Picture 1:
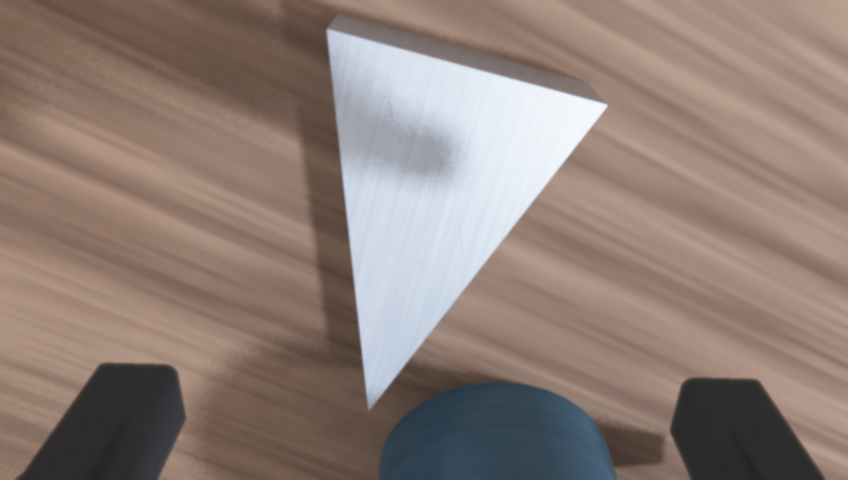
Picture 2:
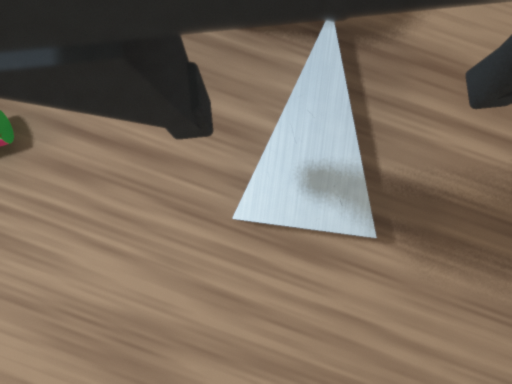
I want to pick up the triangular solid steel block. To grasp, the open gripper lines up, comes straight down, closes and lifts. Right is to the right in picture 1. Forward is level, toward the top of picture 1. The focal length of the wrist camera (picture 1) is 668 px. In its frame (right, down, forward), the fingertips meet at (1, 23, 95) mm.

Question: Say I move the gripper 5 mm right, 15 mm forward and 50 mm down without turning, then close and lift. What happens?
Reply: The fingers miss it, and close on air.

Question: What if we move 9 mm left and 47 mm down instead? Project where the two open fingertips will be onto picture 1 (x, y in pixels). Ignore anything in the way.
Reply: (213, 241) and (554, 249)

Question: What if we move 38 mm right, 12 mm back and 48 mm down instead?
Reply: (444, 290) and (770, 298)

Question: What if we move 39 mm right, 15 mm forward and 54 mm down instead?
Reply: (447, 163) and (791, 172)

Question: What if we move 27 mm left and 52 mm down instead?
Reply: (135, 230) and (466, 239)

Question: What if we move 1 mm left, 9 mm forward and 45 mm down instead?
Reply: (244, 207) and (602, 216)

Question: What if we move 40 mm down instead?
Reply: (250, 258) and (608, 267)

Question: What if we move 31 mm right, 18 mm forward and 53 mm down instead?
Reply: (408, 148) and (757, 158)

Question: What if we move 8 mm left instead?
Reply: (123, 393) and (614, 405)
